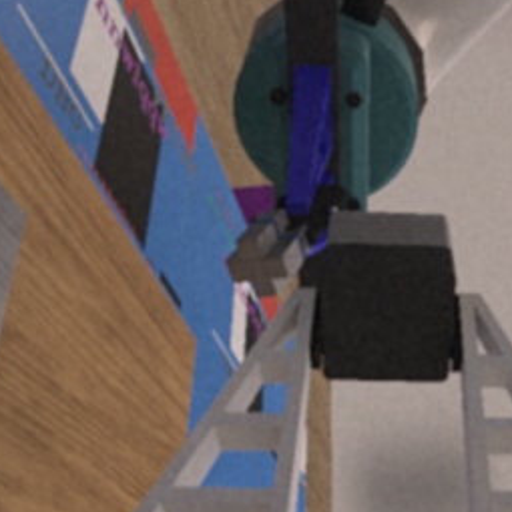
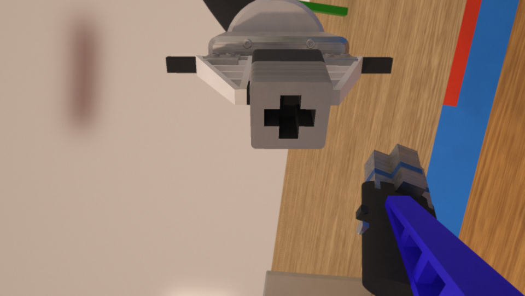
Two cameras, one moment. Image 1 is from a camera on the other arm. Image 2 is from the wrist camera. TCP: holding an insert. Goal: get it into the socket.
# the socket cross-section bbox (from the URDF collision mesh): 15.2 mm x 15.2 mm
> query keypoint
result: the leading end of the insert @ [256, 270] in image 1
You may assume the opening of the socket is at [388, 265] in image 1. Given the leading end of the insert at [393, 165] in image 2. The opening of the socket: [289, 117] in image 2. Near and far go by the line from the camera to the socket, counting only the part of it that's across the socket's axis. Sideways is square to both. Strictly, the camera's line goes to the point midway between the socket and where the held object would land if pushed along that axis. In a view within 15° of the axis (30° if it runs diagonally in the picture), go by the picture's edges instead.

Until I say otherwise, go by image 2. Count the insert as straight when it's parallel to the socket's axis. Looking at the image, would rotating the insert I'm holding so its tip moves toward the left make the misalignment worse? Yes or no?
No
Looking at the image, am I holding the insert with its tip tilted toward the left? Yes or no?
No
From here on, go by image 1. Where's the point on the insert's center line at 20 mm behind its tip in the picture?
[288, 231]
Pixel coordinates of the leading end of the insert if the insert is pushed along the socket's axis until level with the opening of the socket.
[247, 296]
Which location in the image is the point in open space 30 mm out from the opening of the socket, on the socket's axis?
[390, 207]
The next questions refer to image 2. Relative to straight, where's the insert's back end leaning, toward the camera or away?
It's leaning toward the camera.
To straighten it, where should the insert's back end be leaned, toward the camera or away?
It should be leaned away from the camera.
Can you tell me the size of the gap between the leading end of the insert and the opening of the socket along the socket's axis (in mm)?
11.8
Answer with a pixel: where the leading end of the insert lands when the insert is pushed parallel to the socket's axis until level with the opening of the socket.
[382, 141]
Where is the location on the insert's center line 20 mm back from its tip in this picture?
[399, 216]
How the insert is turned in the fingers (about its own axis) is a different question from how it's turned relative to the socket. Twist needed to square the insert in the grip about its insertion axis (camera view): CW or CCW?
CCW
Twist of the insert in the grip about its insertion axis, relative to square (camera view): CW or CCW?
CW
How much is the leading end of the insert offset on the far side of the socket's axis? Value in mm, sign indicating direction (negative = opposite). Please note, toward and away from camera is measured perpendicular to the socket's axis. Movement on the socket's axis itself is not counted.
18.4
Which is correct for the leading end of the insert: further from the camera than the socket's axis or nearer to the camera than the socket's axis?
further
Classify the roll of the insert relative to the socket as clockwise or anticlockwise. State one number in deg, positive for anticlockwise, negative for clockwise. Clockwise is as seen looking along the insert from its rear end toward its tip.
-16
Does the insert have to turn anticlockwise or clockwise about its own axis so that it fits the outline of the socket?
anticlockwise
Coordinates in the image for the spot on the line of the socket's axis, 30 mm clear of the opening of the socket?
[296, 188]
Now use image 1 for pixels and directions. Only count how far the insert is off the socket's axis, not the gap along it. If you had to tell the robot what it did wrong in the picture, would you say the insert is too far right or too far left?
I'd say it's too far left.
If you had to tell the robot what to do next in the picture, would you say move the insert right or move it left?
I'd say move it right.
